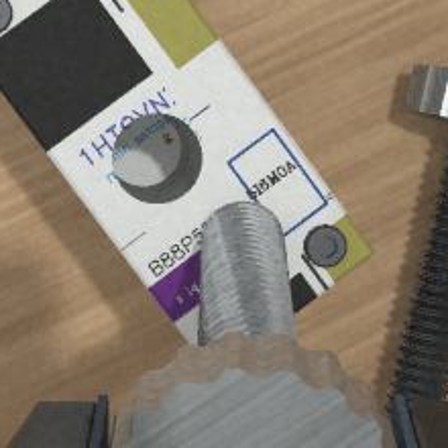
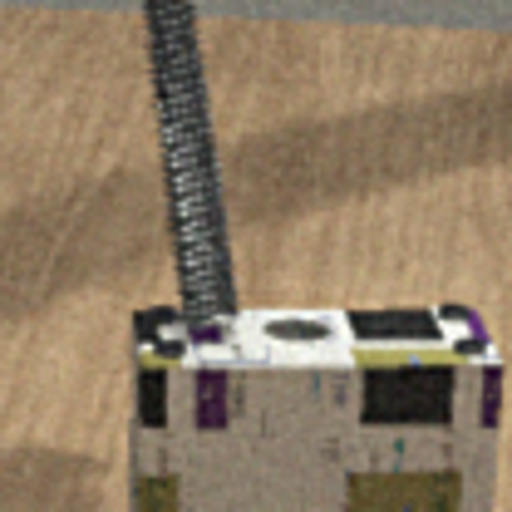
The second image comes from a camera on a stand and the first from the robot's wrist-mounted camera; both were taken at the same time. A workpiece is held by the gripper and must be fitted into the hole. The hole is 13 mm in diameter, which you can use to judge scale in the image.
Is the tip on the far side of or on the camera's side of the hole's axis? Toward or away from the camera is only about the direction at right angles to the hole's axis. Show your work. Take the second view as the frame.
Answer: Tip at (211, 321), hole at (296, 330)
Gap along the axis ≈ 2.9 mm
Pushed straight in, it lands at (211, 336)
Its miss has a component of 8.8 px towards the camera
Scale that way ≈ 1.84 px/mm
Offset = 8.8 / 1.84 = 4.8 mm
Answer: Camera's side

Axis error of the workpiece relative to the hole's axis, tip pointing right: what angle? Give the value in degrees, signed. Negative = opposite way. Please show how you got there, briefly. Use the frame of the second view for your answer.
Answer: Tip at (211, 321)
50 mm back along its center line: (173, 46)
If it were straight, that would be at (219, 53)
The difference has a component of 47.4 px left
At about 5.61 px/mm, that's 47.4 / 5.61 = 8.4 mm
Its tail end leans asin(8.4 / 50) = 10° that way, so its tip points right
Answer: 10

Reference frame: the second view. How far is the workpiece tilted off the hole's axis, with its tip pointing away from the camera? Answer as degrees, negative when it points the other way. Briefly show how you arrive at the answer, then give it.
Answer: If it were straight, the workpiece would be seen about 70° from end-on
It's seen about 83° from end-on
Its tail end leans 83 - 70 = 13° away from the camera, so its tip points towards the camera
Answer: -13
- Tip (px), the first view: (243, 238)
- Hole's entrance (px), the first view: (157, 158)
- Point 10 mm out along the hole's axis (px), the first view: (161, 161)
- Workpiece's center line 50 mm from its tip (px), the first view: (248, 390)
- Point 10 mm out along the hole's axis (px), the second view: (298, 278)
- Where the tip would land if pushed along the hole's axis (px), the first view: (241, 236)
